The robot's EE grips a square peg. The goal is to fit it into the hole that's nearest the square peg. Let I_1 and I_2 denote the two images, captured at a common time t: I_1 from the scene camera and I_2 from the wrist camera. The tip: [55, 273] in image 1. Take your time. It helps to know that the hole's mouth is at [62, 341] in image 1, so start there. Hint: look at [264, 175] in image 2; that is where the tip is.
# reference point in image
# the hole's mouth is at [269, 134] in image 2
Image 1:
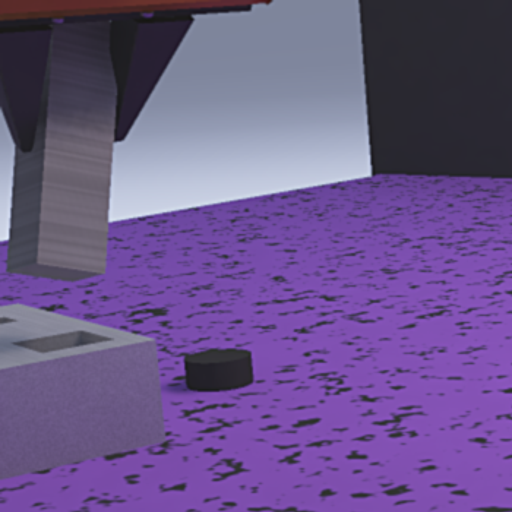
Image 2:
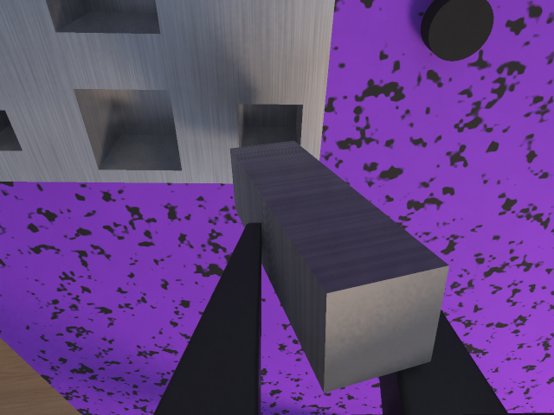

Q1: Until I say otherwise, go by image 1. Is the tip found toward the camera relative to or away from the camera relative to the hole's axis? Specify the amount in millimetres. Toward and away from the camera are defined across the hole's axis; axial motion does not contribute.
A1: toward, 5.6 mm
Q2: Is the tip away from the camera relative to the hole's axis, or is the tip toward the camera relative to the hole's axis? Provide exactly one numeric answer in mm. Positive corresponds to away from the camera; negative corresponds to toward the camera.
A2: -5.6
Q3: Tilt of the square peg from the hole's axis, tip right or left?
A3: left
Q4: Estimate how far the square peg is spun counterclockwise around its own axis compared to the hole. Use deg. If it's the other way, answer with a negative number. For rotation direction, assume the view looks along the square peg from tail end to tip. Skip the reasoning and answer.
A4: 1
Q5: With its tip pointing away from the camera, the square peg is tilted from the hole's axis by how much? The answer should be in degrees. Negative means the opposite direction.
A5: -18
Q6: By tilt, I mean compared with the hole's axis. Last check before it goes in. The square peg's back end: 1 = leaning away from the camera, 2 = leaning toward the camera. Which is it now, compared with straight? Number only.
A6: 1
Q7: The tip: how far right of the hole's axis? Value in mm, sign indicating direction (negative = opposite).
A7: 0.2
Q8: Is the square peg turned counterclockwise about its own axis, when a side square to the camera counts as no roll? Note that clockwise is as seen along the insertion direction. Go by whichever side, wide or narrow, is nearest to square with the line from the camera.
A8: yes
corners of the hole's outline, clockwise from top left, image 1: [9, 343], [81, 330], [115, 339], [42, 353]
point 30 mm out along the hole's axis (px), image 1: [53, 260]
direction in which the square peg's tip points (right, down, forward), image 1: [-0.03, 0.99, -0.13]
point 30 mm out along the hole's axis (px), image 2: [269, 169]
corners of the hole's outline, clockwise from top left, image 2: [236, 103], [303, 104], [299, 161], [239, 161]
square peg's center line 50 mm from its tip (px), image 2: [308, 232]
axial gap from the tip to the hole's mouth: 26.3 mm
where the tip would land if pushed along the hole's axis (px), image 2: [265, 144]
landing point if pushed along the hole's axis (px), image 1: [63, 344]
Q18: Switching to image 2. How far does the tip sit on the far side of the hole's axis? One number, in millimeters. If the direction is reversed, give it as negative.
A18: 5.2
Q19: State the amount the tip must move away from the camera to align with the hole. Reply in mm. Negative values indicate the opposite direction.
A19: -5.2
